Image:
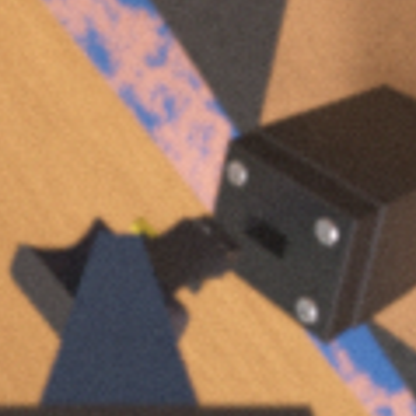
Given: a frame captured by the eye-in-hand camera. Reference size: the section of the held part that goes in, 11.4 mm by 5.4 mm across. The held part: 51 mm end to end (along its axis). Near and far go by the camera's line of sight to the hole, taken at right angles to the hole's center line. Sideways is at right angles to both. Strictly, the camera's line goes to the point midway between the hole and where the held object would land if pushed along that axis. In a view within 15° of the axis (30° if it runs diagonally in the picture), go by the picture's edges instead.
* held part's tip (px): (220, 238)
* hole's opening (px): (264, 235)
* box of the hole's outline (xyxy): [242, 209, 288, 261]
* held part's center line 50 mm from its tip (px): (64, 308)
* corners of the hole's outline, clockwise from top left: (247, 209), (288, 238), (283, 261), (242, 232)
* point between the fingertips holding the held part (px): (118, 282)
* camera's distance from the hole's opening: 22.1 cm
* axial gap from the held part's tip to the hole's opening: 9.4 mm
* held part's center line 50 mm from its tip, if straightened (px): (48, 317)
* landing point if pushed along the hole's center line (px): (246, 227)
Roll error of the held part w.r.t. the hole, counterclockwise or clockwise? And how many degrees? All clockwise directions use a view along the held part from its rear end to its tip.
clockwise, 10.6°
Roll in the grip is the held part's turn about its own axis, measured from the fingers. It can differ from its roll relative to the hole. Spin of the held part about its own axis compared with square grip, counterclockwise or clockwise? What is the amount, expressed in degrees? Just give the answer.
clockwise, 24.9°
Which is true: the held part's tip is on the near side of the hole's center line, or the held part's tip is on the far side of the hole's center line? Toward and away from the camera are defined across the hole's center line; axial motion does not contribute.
far side
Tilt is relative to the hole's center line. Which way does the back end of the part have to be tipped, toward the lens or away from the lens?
Away from the lens
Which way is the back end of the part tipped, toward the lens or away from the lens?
Toward the lens
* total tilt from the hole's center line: 6.0°
